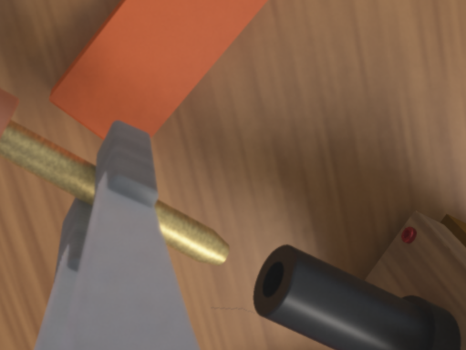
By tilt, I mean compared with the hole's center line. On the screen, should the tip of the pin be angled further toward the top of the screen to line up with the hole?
Yes
